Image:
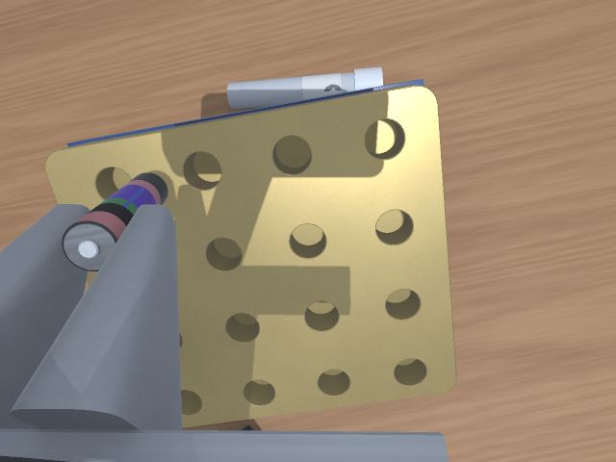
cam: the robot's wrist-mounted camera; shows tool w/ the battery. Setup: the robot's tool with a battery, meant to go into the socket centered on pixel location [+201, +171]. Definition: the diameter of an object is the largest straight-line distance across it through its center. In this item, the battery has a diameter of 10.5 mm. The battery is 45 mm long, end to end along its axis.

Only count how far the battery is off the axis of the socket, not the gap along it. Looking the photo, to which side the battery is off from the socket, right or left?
Left
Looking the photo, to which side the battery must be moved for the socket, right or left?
Right
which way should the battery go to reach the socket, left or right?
right
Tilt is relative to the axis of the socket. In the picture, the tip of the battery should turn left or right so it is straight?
right
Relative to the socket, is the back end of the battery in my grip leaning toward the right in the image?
Yes
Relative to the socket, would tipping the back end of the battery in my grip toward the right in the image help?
No
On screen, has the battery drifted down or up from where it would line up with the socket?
Down
